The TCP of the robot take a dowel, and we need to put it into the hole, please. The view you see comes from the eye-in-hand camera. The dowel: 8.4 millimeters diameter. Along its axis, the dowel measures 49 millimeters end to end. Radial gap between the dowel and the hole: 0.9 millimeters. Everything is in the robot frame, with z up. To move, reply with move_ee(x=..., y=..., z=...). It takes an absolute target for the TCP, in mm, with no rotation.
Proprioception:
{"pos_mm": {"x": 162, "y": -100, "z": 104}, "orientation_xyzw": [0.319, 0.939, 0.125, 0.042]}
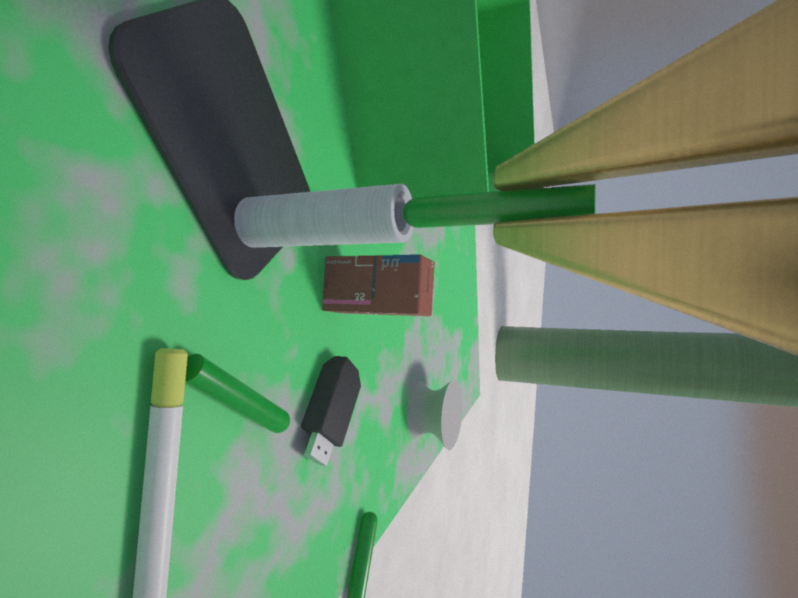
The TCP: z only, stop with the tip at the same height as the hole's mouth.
move_ee(x=162, y=-100, z=104)
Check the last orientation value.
[0.319, 0.939, 0.125, 0.042]
